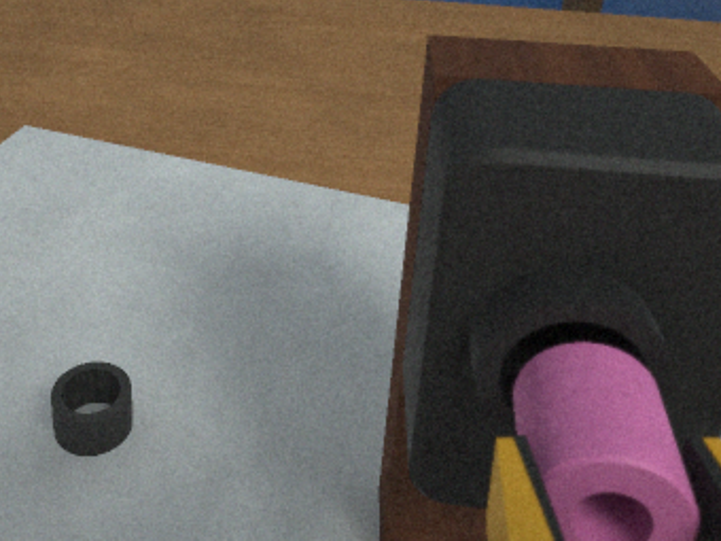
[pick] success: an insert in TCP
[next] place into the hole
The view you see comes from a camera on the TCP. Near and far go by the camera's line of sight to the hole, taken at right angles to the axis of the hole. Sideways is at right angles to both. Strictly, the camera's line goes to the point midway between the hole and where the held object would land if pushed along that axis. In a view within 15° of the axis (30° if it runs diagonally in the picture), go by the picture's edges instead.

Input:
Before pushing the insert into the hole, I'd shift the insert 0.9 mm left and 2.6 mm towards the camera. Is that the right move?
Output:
No. Swing the insert's back end 4.0° right and 3.3° away from the camera, pivoting on its leading end. Then make that move, and slide it straight in.
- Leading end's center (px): (585, 399)
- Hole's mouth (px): (572, 379)
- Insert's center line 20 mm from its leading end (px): (606, 498)
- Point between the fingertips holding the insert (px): (597, 473)
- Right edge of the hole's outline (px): (646, 364)
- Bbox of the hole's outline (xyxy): [499, 321, 648, 433]
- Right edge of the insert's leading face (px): (658, 389)
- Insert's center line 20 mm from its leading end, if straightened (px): (618, 503)
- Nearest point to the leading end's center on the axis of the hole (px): (575, 389)
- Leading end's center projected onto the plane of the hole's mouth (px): (581, 389)
